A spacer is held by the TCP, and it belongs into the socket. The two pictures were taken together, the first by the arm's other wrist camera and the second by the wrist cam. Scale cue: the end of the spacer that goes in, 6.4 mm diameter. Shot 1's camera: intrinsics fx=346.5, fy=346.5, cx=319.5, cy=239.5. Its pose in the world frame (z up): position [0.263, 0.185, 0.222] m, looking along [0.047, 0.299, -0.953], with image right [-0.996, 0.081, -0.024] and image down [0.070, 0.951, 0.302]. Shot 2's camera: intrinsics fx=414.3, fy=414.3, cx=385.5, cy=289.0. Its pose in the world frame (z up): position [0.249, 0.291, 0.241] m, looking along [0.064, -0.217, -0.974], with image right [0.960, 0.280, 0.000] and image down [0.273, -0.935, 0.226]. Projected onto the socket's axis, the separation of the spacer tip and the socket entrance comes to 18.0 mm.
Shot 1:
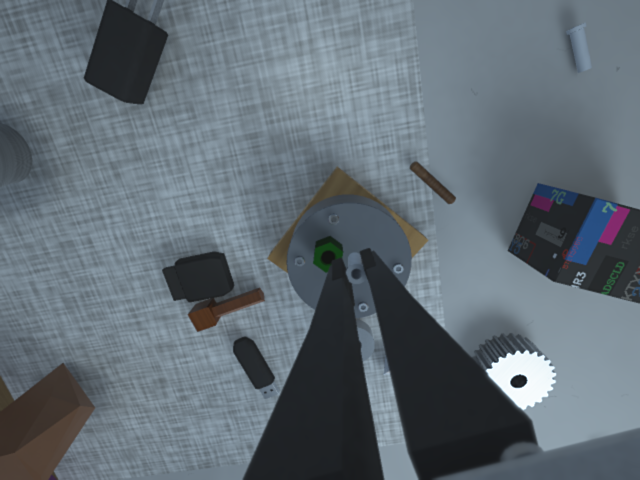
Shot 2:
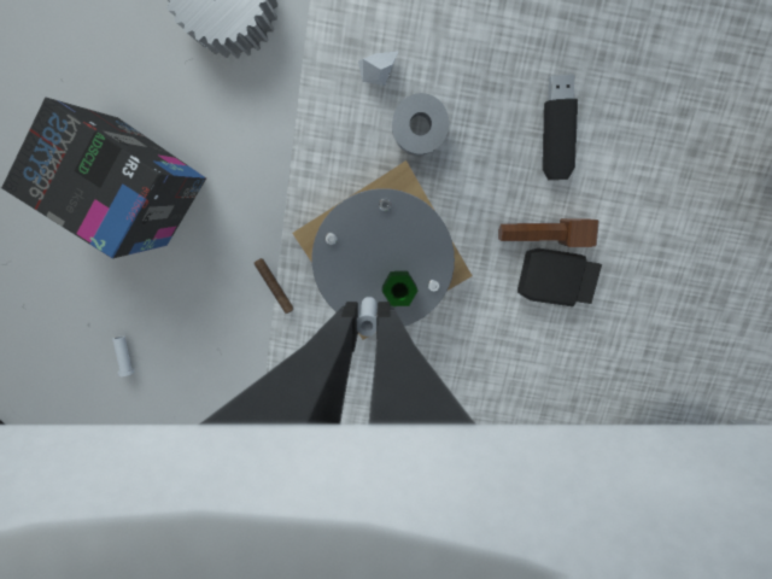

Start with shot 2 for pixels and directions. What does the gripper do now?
Swing the spacer's back end 6° up in the image, pivoting on its tip. Shift the spacer 14.1 mm right and 1.4 mm up in the image. Then guide it straight in.
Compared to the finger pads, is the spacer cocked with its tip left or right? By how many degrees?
0°
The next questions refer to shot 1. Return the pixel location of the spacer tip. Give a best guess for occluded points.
(354, 258)
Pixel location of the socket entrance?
(328, 257)
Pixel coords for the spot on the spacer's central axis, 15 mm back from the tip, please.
(355, 268)
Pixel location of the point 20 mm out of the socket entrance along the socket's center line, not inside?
(327, 272)
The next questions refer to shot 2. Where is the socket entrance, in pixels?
(400, 291)
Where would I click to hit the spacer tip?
(369, 304)
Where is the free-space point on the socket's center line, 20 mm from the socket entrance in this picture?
(401, 302)
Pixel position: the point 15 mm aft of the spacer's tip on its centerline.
(367, 317)
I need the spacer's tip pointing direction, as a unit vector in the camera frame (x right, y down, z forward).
[-0.01, -0.33, 0.95]
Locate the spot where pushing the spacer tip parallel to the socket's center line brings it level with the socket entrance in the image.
(370, 294)
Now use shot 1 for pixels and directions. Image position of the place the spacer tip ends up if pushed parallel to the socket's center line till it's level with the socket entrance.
(352, 246)
